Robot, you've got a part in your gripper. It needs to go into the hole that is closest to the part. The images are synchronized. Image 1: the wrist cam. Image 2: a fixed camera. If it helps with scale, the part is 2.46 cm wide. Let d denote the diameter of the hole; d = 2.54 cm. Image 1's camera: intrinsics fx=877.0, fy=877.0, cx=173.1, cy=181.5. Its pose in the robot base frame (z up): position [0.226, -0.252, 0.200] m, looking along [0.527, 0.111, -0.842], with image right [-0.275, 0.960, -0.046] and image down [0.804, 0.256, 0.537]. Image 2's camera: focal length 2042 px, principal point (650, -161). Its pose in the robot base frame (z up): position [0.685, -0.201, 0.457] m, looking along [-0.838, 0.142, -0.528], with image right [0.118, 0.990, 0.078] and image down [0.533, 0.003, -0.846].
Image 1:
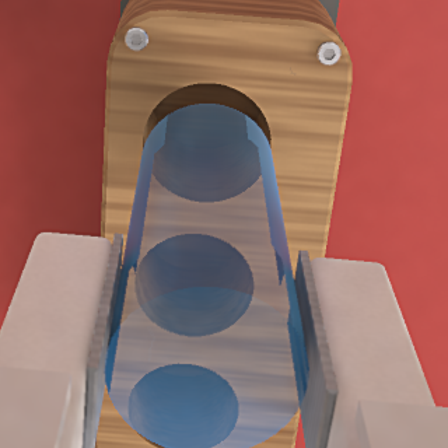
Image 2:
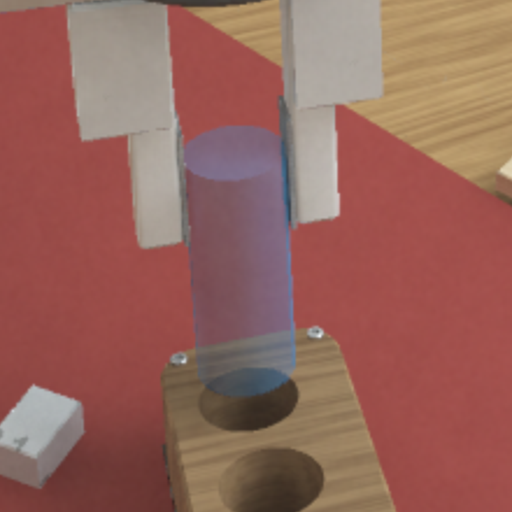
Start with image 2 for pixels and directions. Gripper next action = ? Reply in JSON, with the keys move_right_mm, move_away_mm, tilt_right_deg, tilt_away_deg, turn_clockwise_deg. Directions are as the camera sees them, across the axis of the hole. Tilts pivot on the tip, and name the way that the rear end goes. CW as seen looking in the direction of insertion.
{"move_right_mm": 0.0, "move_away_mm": 0.0, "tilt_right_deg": 0, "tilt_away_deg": 0, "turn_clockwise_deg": 0}
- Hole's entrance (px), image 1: (206, 144)
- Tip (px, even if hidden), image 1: (206, 163)
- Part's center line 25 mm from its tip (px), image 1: (206, 224)
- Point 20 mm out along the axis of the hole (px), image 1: (206, 186)
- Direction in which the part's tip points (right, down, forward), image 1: [0.04, -0.41, 0.91]
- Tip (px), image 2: (247, 368)
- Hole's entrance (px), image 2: (248, 398)
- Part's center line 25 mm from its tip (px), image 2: (242, 287)
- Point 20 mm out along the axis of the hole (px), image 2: (244, 335)
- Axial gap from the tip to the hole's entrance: 9.7 mm
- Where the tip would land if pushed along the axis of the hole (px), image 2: (248, 399)
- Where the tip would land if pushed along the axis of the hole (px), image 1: (206, 144)
